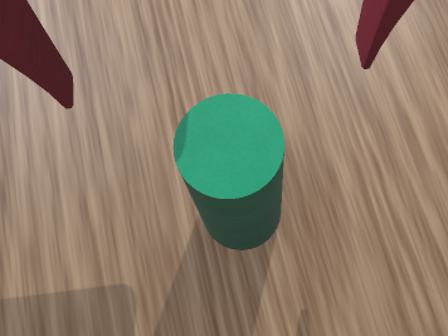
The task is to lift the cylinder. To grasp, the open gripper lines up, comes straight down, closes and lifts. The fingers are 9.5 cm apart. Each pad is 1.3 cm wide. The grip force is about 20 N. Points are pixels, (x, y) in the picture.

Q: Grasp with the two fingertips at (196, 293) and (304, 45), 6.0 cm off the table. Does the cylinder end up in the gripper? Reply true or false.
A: true
